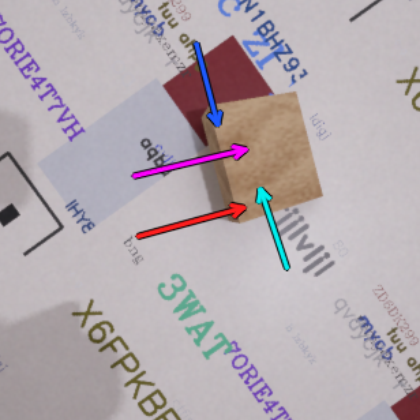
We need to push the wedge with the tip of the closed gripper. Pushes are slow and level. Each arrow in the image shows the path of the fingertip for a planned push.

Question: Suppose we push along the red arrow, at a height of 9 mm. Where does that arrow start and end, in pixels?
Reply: From (138, 236) to (243, 207)

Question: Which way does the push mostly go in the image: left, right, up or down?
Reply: right

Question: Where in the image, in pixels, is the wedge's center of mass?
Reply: (253, 158)

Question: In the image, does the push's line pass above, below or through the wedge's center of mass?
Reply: Below it

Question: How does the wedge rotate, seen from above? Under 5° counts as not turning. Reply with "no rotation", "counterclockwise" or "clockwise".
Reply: counterclockwise
